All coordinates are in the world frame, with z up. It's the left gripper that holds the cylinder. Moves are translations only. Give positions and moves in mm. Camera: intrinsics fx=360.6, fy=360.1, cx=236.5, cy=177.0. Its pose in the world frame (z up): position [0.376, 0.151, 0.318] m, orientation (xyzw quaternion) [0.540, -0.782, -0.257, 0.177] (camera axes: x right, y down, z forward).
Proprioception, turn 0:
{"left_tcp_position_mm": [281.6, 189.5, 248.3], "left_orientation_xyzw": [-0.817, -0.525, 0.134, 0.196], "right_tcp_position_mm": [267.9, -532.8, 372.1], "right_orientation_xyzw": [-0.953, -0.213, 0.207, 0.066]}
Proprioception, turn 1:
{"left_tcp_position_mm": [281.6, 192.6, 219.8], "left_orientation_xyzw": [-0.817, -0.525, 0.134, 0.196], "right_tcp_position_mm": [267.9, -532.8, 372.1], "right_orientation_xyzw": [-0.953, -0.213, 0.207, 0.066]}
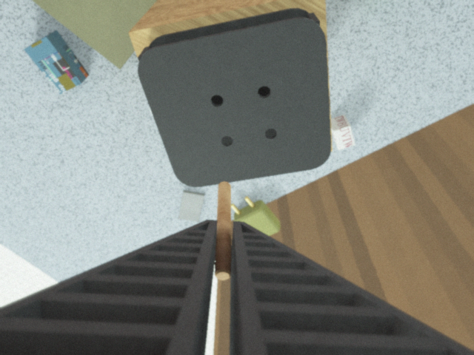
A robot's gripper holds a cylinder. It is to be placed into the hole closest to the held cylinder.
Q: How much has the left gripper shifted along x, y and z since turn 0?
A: [0.0, 3.1, -28.5]
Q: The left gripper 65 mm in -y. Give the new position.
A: [281.6, 127.6, 219.8]
